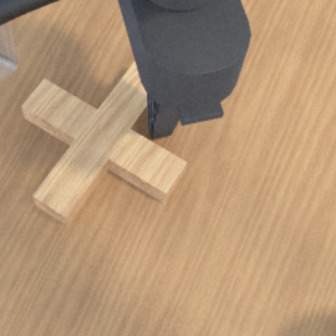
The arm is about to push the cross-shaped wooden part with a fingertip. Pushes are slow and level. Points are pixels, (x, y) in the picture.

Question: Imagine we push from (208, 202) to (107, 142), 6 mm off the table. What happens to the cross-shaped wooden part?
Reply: It slides along with almost no turn.
